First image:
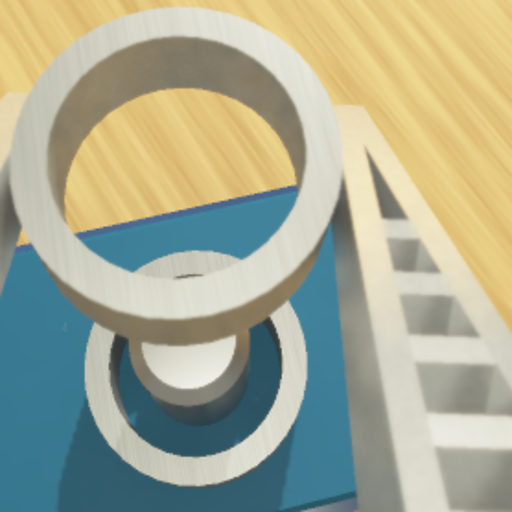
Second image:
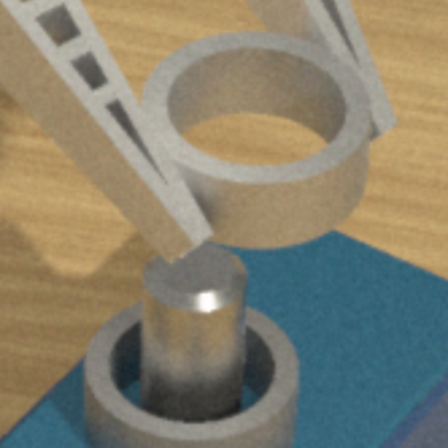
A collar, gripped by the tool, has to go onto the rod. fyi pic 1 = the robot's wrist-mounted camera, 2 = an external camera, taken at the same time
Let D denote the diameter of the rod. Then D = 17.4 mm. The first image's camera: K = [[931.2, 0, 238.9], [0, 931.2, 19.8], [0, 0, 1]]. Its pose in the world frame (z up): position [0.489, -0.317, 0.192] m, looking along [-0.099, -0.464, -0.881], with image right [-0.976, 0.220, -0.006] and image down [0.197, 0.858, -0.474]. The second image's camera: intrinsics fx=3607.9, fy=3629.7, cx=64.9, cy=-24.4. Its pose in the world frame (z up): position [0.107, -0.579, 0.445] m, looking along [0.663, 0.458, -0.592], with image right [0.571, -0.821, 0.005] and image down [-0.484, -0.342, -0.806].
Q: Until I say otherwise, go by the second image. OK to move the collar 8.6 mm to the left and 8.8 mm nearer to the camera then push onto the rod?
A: No. That move goes the wrong way. Tilt the collar's upper end 2.5° further from the camera, pivoting on its leading end. Move the collar 8.6 mm to the left and 8.8 mm further from the camera. Then slide it straight on.
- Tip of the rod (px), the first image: x=188, y=338
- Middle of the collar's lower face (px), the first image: x=181, y=192
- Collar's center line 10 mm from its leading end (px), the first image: x=178, y=161
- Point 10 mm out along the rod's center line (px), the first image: x=184, y=325
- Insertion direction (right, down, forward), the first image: [0.01, 0.47, 0.88]
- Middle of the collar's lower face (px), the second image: x=252, y=171
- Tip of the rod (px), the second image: x=195, y=267
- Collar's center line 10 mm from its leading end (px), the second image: x=255, y=123
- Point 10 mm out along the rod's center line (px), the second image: x=196, y=220
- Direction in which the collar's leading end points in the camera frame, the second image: [-0.01, 0.78, 0.63]
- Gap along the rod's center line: 27.9 mm
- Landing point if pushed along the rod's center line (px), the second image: x=246, y=305
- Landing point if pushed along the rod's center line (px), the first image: x=193, y=251
